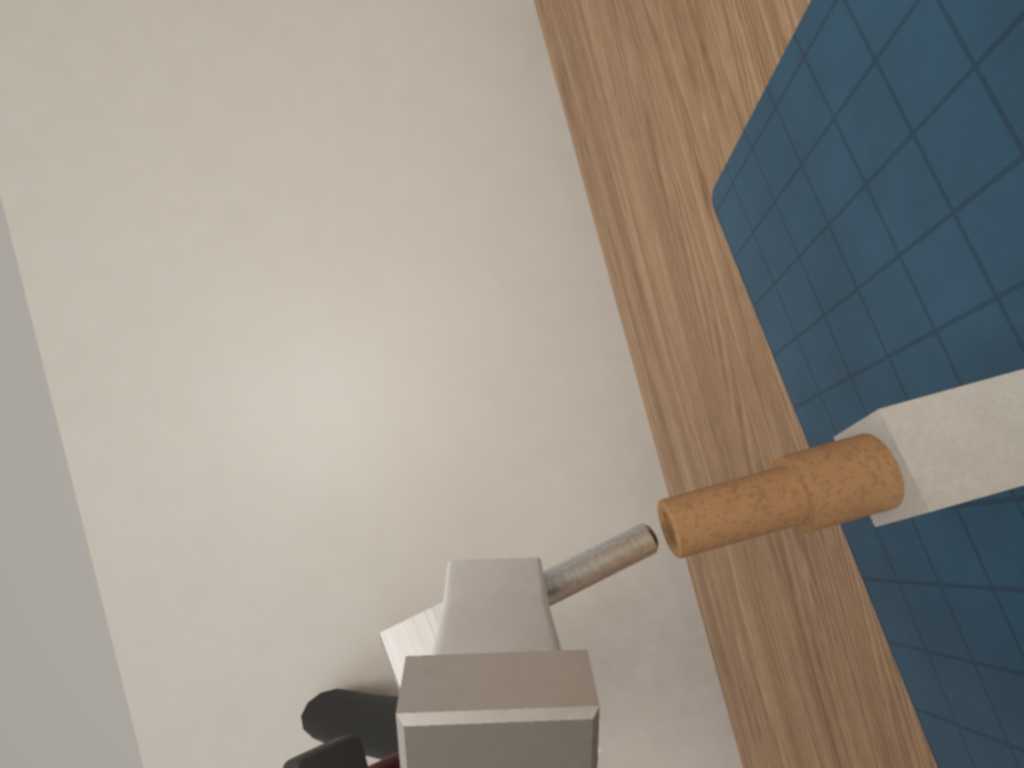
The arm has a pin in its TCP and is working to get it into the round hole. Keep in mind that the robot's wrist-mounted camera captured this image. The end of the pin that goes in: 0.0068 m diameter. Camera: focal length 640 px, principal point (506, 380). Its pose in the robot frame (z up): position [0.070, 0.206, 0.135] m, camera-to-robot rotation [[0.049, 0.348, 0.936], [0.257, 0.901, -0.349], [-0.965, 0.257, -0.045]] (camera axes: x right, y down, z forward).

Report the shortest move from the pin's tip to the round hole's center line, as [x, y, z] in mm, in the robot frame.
[1.2, -0.5, 0.0]
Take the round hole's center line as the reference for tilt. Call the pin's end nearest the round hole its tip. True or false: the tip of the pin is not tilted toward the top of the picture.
False
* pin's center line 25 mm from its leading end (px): (544, 589)
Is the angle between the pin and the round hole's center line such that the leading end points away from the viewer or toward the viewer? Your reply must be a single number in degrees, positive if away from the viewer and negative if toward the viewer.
3
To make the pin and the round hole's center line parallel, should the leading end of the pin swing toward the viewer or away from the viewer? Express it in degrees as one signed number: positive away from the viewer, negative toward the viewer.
-3
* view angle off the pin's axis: 76°
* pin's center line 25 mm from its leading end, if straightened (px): (536, 568)
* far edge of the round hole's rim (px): (664, 530)
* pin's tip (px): (652, 535)
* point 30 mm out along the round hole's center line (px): (529, 568)
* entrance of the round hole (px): (667, 529)
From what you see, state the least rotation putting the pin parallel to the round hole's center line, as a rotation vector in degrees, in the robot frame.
[10, 3, 0]
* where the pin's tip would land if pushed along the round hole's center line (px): (669, 530)
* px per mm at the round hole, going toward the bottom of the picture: 5.0
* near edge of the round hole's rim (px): (671, 528)
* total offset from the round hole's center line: 1.2 mm
